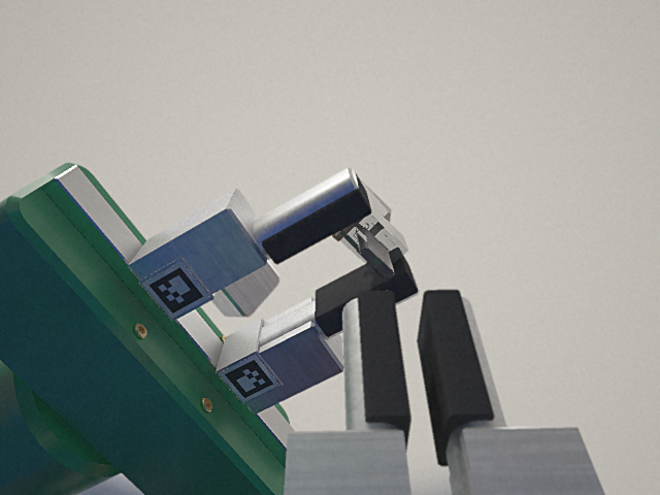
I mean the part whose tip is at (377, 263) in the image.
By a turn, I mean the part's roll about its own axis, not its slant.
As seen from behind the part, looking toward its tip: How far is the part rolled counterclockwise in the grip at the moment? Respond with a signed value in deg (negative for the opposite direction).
-15

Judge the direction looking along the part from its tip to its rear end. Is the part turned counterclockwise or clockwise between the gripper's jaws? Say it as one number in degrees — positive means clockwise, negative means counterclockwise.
-15

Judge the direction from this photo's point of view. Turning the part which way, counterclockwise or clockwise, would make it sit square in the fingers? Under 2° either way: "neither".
Clockwise

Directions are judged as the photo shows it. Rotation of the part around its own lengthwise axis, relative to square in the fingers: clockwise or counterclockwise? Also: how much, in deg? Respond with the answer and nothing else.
Counterclockwise, 15°
